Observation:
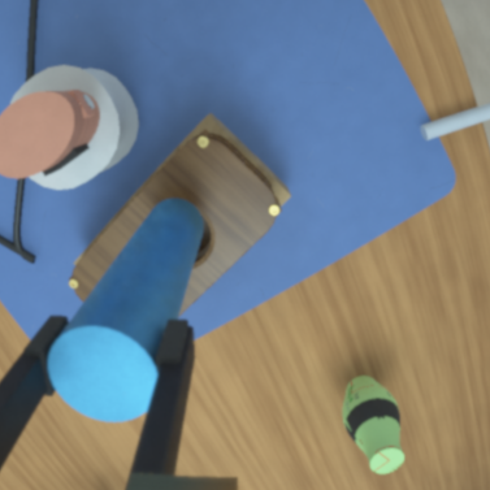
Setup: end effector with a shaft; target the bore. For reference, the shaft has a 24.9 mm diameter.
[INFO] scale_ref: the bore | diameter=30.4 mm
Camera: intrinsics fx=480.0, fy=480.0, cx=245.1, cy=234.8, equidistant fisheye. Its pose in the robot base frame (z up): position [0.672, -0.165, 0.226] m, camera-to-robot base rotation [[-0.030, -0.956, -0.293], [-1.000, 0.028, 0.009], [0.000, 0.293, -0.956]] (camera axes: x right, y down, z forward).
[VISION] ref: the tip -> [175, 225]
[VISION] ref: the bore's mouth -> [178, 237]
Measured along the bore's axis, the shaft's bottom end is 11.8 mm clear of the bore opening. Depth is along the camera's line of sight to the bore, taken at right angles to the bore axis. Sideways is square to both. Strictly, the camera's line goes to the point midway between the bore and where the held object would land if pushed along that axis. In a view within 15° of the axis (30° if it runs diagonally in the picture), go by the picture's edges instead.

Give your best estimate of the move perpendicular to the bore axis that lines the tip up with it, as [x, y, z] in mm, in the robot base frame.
[-8.9, 0.8, 0.0]

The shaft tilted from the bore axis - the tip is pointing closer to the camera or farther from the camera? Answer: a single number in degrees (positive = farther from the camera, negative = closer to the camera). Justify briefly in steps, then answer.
Tip at [175, 225]
50 mm back along its center line: [155, 266]
If it were straight, that would be at [155, 266]
The difference has a component of 0.0 px farther from the camera
At about 2.7 px/mm, that's 0.0 / 2.7 = 0.0 mm
Its rear end leans asin(0.0 / 50) = 0° that way
Answer: 0

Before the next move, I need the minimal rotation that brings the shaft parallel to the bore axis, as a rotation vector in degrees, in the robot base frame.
[0, 0, 0]

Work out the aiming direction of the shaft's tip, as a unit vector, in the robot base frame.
[0.00, 0.00, -1.00]

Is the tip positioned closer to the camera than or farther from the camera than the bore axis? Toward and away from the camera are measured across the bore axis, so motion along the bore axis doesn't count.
closer

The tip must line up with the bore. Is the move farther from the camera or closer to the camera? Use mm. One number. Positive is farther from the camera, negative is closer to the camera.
8.2

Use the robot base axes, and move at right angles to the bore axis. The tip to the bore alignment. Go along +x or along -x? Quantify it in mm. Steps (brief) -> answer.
Move right ≈ 3.5 mm, along [-0.47, -0.88, 0.00]
Move farther from the camera ≈ 8.2 mm, along [-0.88, 0.47, 0.00]
x: 3.5 × -0.47 + 8.2 × -0.88 = -8.9 mm
Answer: -x, 8.9 mm
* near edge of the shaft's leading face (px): [187, 201]
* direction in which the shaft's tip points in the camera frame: [0.00, -0.29, 0.96]
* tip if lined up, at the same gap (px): [175, 245]
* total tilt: 0°
